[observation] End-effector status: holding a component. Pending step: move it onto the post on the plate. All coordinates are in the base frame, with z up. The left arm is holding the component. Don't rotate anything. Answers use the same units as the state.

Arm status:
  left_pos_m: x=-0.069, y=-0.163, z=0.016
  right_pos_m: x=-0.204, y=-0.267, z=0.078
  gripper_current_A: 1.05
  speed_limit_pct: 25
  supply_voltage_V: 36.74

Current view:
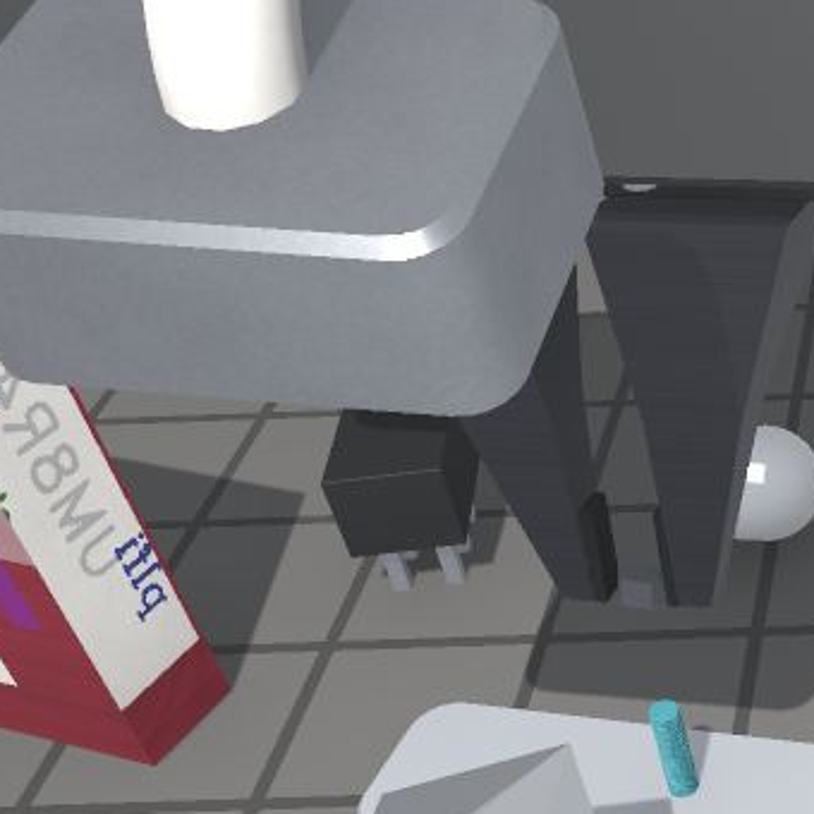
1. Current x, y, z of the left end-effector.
x=-0.069, y=-0.163, z=0.016
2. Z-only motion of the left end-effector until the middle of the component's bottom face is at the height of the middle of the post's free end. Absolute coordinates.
x=-0.069, y=-0.163, z=-0.007
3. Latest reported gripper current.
1.05 A
